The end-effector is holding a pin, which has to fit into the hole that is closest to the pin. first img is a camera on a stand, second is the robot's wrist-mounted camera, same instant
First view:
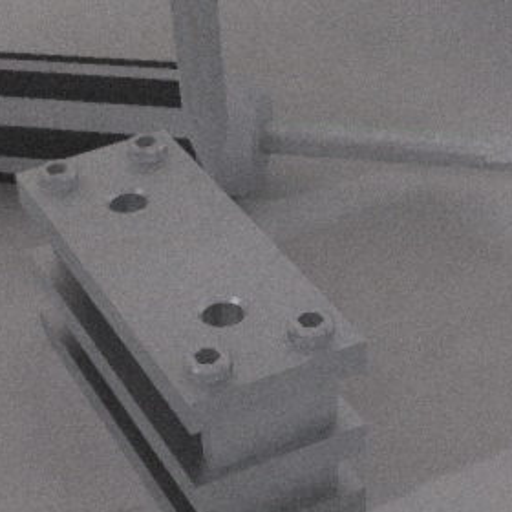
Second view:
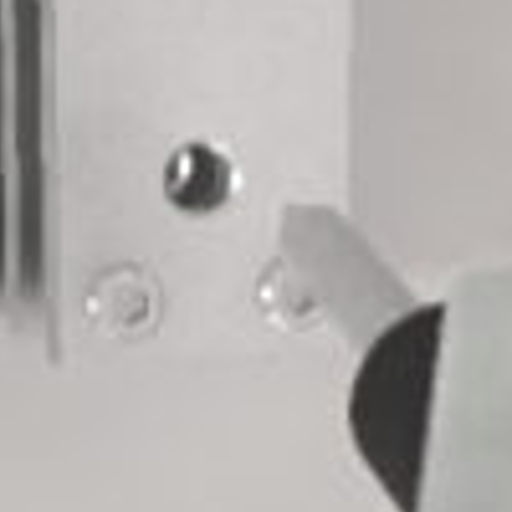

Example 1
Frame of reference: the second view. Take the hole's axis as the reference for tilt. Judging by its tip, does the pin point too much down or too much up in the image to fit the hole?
up

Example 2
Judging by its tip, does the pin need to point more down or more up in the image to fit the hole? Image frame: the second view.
down

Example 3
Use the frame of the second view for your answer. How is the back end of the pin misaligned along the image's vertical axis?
Tilted down

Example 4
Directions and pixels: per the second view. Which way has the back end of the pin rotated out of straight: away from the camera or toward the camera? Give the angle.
Toward the camera, 2.5°

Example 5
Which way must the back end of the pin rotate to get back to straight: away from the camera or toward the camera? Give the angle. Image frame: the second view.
Away from the camera, 2.5°
